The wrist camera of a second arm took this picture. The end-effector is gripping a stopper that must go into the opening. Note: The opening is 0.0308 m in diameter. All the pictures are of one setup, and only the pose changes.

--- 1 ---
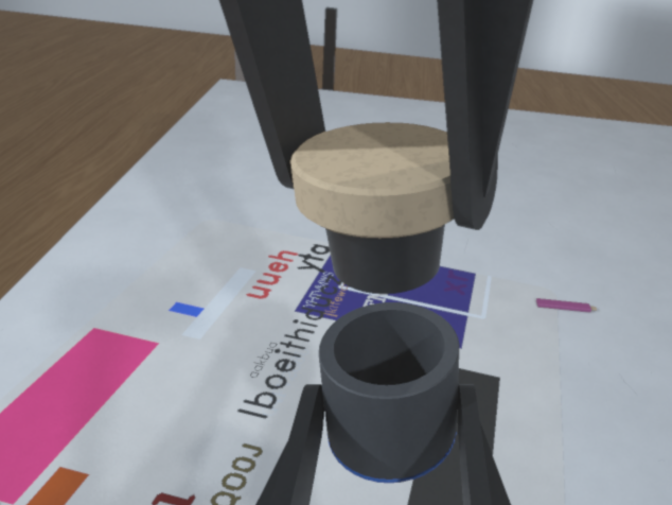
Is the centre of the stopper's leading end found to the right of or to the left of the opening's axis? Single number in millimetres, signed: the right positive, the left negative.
0.0
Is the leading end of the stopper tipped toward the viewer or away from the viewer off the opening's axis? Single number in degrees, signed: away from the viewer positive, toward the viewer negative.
0
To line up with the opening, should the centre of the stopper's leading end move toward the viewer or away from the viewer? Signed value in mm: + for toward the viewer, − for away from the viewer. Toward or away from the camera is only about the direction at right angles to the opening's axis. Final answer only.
0.0
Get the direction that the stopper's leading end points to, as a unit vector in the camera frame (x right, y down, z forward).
[0.00, 0.88, 0.47]
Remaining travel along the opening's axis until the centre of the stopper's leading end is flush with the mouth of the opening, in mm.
27.1 mm

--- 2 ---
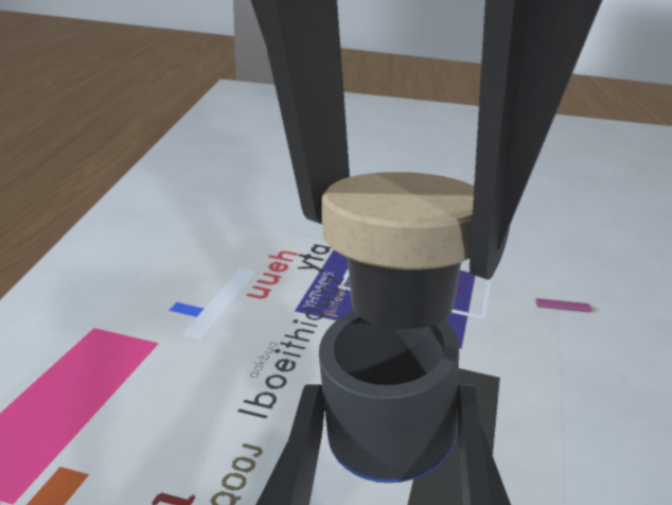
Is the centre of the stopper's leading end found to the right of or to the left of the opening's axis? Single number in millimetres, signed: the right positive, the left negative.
3.9
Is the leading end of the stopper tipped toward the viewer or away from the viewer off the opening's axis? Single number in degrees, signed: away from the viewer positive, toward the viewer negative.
-8
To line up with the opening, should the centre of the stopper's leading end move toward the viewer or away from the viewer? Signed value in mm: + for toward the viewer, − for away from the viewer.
0.7
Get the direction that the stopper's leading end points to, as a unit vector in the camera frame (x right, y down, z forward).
[-0.05, 0.94, 0.33]
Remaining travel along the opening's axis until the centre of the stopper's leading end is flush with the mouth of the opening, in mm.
13.9 mm

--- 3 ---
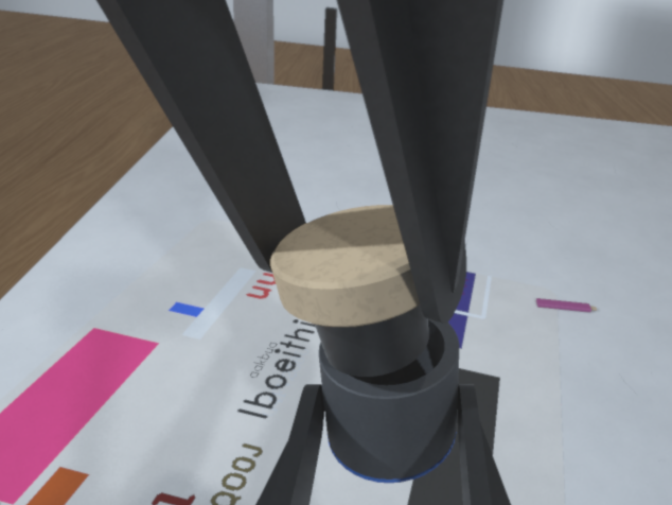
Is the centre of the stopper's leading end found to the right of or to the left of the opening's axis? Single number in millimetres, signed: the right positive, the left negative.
-3.2
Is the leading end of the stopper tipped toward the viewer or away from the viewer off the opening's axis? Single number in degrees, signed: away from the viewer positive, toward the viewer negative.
-5
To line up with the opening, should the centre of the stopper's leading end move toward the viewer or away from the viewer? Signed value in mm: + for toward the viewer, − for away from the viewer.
-5.9
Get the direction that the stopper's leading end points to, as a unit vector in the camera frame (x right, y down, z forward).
[0.14, 0.91, 0.40]
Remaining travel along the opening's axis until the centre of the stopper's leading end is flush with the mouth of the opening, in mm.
6.3 mm

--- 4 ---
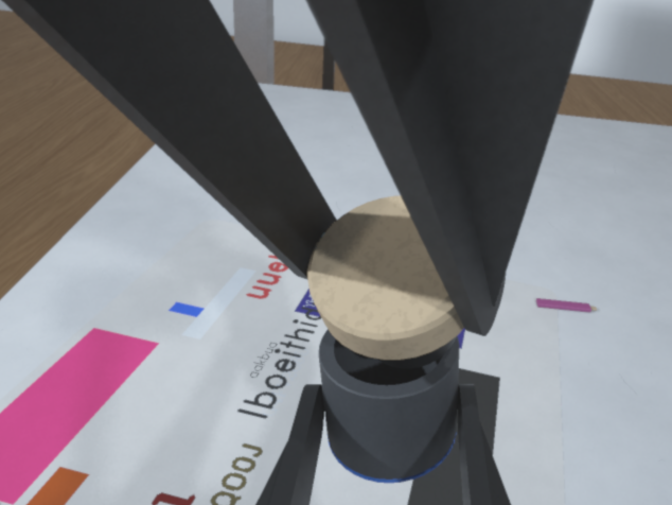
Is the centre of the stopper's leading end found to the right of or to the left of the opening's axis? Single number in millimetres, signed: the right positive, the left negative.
6.0
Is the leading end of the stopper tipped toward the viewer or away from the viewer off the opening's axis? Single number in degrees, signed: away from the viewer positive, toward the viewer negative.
21
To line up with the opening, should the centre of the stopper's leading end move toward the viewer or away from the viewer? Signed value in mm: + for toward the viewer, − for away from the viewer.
2.6
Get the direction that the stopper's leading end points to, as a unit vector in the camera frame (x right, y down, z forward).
[0.12, 0.65, 0.75]
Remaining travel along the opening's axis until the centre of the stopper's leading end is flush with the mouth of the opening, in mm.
5.3 mm

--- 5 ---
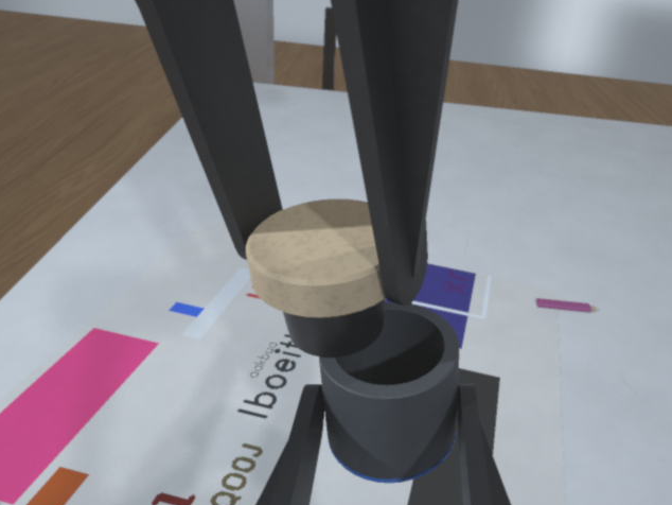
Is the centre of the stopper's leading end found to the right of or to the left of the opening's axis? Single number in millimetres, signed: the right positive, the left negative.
-14.5
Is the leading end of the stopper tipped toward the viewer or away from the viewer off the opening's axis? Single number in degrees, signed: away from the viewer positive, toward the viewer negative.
1
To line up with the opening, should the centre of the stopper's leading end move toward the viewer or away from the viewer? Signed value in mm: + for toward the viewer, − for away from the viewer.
10.0
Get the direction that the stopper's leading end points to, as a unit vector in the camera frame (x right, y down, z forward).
[0.01, 0.87, 0.49]
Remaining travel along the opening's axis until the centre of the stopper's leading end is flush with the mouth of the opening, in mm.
0.5 mm

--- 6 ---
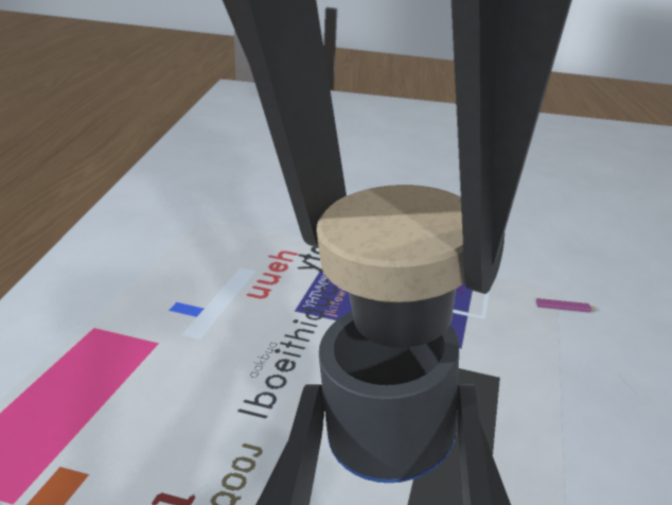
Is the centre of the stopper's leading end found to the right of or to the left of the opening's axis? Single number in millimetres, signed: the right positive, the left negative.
4.0
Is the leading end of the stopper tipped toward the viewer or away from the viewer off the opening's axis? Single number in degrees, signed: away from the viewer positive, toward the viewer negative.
0
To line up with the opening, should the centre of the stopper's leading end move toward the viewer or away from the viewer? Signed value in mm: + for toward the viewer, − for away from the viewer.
3.9
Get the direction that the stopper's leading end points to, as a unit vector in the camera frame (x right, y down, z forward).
[0.01, 0.89, 0.46]
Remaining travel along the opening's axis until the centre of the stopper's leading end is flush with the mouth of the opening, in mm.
7.1 mm

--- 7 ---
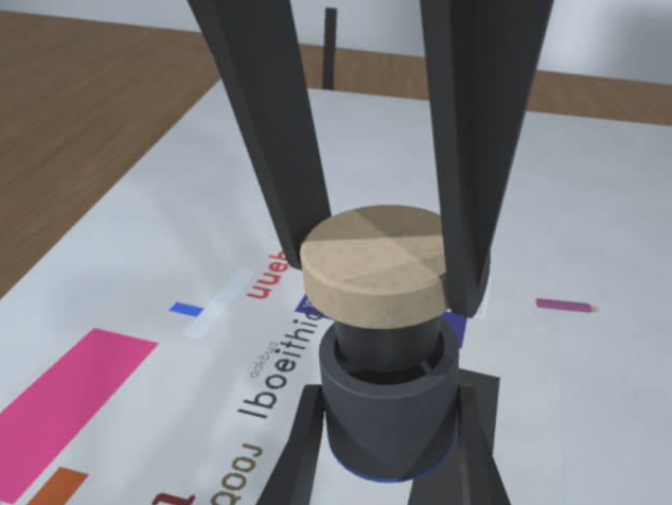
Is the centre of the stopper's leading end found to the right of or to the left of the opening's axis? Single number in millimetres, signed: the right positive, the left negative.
-0.2
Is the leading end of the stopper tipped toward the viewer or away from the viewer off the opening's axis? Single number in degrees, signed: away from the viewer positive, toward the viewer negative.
0
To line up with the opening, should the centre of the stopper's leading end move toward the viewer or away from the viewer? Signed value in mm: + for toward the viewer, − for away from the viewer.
0.0
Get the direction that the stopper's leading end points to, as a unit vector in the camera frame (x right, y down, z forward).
[0.00, 0.88, 0.47]
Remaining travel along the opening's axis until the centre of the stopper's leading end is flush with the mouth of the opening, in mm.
2.9 mm

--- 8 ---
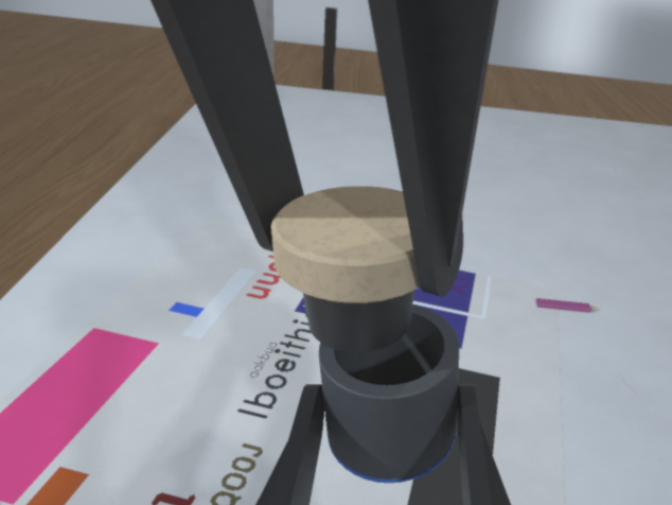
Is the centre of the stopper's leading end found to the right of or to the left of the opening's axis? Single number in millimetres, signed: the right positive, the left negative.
-7.8
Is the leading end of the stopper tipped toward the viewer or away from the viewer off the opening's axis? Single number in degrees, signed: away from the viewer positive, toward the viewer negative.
-2
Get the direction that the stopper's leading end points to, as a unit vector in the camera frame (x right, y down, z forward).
[-0.04, 0.90, 0.43]
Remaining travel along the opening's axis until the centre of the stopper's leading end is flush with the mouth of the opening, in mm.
9.1 mm
